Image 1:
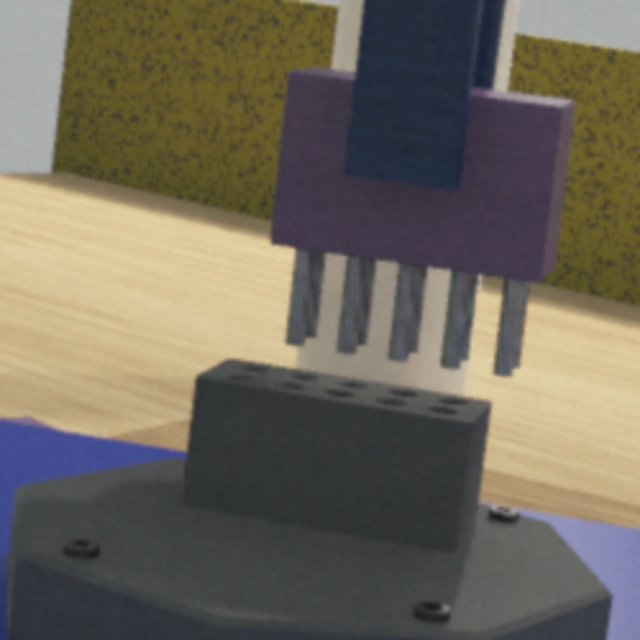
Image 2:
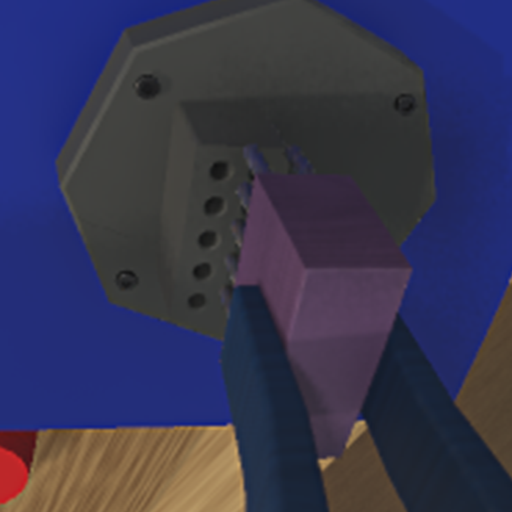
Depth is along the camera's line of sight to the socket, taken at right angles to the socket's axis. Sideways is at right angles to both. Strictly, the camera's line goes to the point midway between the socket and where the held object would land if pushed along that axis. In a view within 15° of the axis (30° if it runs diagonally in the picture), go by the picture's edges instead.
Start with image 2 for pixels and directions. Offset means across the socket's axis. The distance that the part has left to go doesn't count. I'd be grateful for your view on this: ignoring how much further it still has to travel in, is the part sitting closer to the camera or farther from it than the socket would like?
closer
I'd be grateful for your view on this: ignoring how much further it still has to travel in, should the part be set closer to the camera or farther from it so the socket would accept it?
farther
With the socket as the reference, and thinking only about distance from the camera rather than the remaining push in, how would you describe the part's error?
Closer to the camera than the target
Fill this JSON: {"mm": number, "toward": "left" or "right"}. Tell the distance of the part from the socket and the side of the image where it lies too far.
{"mm": 6.8, "toward": "right"}
